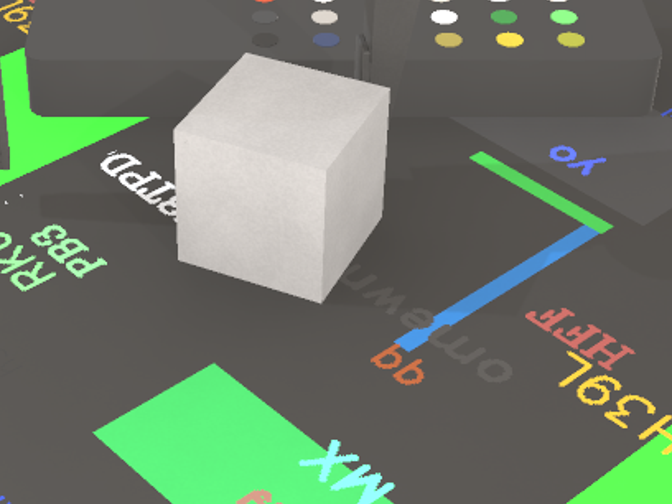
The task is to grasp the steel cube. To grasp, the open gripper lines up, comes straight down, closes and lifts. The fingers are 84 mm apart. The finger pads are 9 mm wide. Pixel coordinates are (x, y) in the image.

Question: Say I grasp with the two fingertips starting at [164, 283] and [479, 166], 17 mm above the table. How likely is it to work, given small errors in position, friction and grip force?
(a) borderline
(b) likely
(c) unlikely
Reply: c
